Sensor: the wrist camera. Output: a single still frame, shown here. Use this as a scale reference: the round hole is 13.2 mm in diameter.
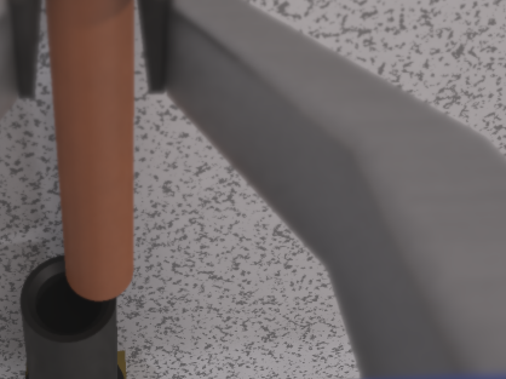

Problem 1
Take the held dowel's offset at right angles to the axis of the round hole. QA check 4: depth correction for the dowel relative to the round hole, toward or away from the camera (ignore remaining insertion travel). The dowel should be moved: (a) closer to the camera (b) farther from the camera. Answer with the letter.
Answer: b

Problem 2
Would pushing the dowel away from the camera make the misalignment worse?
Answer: No

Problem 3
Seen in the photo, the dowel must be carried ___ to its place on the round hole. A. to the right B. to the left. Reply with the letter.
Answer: B
